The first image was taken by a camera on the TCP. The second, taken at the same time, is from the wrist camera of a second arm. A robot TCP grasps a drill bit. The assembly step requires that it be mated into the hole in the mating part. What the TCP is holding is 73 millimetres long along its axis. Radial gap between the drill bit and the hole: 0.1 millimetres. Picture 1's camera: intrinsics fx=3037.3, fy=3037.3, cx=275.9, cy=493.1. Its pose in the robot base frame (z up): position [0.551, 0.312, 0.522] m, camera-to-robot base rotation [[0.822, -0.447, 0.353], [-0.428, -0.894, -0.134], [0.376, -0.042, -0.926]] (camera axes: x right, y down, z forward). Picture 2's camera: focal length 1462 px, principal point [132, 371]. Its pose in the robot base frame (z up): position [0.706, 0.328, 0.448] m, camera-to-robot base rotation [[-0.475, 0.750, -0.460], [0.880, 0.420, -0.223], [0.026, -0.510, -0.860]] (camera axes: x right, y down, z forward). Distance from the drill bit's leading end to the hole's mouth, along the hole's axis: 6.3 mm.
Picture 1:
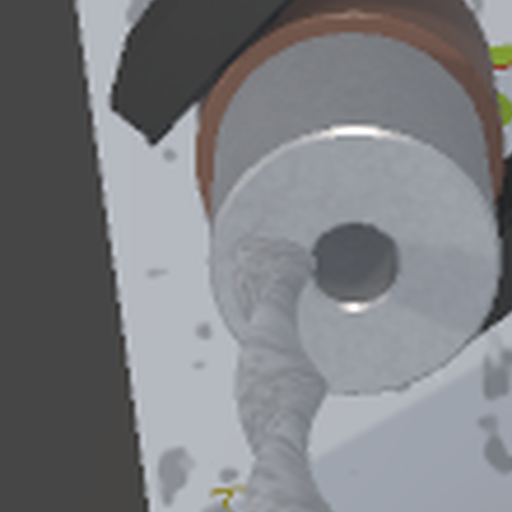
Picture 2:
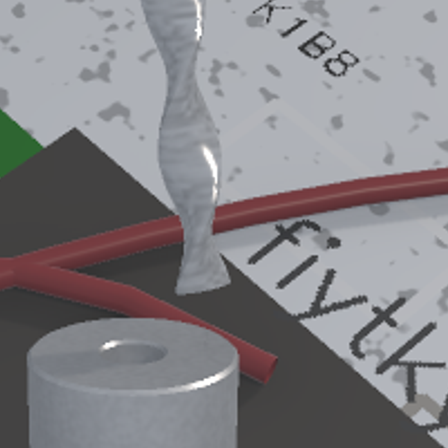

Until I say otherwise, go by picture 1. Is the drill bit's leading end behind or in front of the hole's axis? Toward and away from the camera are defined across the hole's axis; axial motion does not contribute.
in front
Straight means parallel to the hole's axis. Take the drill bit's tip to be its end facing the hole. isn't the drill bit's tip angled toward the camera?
yes
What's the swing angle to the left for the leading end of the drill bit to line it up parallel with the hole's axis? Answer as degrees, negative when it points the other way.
-2
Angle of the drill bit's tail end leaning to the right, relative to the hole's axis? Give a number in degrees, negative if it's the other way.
2
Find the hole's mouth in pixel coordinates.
[354, 266]
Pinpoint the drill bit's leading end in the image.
[272, 254]
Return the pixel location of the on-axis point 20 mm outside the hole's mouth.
[359, 394]
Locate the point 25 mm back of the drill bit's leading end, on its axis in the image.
[287, 466]
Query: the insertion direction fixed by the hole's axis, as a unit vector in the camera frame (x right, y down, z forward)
[0.01, -0.48, 0.88]
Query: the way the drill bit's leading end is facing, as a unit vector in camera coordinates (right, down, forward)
[-0.04, -0.59, 0.81]
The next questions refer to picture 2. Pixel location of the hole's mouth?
[132, 351]
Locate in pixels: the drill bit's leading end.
[203, 287]
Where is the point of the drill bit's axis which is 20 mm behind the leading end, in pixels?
[181, 79]
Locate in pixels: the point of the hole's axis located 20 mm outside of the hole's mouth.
[132, 149]
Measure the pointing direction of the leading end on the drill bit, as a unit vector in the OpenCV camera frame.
[0.12, 0.95, 0.30]
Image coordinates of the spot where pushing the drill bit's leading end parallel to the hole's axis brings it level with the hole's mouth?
[202, 348]
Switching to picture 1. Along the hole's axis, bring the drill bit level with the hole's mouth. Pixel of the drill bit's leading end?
[273, 217]
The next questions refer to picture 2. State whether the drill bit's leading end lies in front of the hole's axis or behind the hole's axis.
behind
